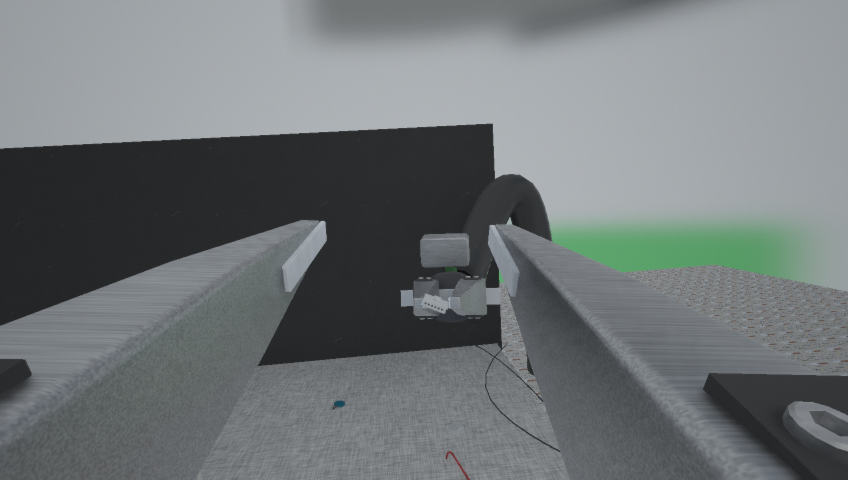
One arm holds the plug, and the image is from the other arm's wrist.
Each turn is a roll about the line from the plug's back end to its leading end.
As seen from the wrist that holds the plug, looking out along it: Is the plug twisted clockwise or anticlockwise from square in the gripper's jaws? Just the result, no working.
Anticlockwise
